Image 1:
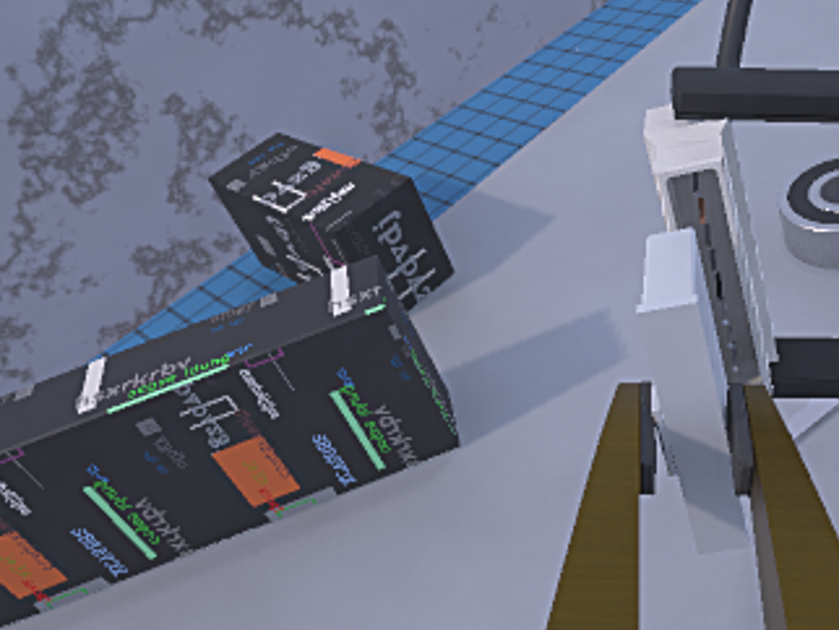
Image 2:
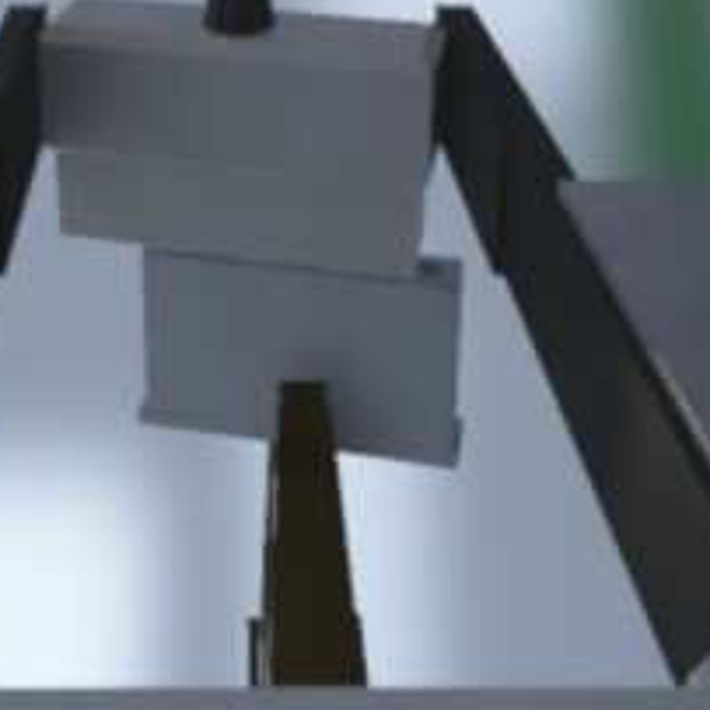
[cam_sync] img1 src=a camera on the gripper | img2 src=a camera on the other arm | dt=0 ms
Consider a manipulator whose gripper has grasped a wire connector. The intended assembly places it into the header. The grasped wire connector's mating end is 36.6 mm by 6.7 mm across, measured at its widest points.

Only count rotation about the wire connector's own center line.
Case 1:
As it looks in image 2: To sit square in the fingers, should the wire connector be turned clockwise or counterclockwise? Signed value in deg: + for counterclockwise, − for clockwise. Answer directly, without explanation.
+14
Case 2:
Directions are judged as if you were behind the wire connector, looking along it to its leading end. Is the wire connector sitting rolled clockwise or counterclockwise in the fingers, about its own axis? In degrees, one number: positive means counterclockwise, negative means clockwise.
+14
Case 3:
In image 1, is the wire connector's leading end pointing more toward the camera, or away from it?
Away
